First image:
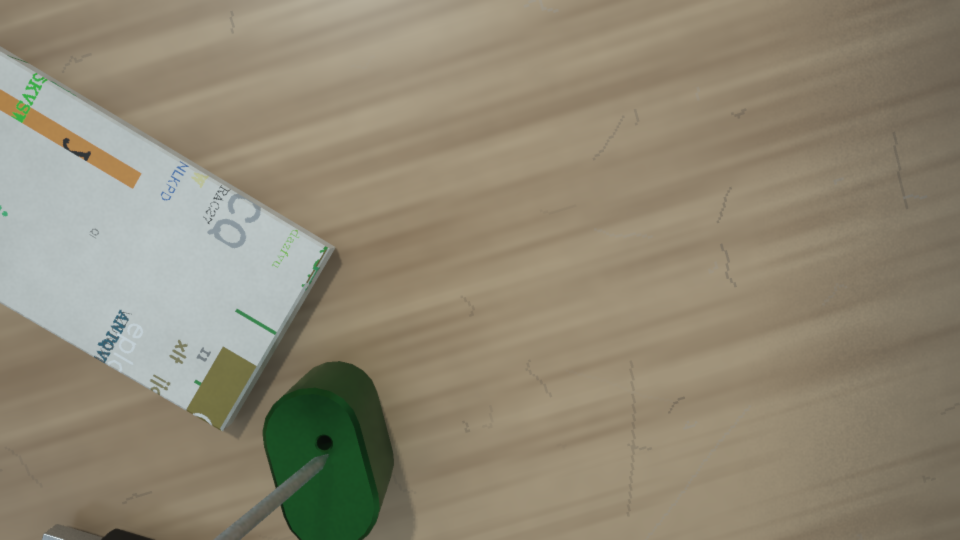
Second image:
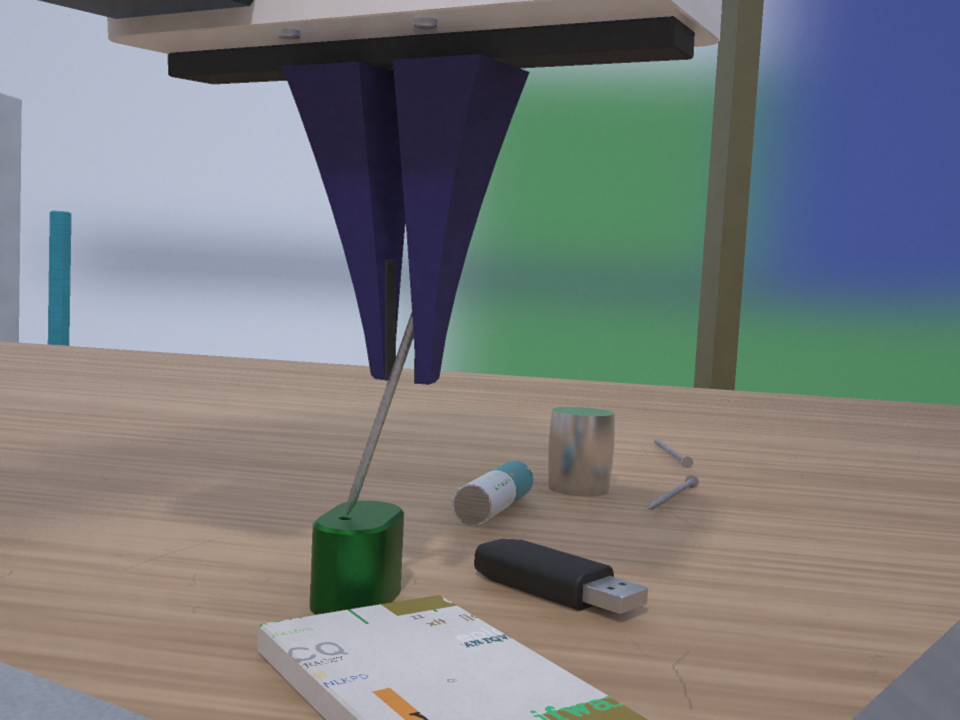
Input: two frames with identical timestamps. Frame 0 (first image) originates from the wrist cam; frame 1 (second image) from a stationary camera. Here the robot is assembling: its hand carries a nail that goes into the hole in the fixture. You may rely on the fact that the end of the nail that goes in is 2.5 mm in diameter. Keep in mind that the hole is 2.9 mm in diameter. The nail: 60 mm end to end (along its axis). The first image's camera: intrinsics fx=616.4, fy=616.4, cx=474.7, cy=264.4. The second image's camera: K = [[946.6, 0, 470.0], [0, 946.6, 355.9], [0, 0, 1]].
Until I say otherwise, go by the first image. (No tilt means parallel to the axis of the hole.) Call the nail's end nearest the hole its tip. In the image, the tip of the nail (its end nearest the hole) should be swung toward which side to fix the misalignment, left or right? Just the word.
left
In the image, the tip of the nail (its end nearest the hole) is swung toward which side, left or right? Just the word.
right
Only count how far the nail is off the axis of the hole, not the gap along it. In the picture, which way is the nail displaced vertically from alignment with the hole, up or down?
Down
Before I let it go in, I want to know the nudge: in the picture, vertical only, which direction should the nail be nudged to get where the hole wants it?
Up
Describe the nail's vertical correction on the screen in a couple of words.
Move it up
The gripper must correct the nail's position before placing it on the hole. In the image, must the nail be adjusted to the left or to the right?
To the left
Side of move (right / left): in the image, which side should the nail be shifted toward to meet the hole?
Left
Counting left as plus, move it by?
0.8 mm
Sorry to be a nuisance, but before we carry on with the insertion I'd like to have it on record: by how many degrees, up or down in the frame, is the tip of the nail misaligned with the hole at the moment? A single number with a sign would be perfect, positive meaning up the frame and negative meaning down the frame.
+3°
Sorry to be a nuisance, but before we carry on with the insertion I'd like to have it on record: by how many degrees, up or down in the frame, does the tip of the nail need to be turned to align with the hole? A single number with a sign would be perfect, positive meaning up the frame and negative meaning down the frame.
-3°
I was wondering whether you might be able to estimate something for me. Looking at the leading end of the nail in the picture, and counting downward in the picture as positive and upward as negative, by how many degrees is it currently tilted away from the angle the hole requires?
-3°
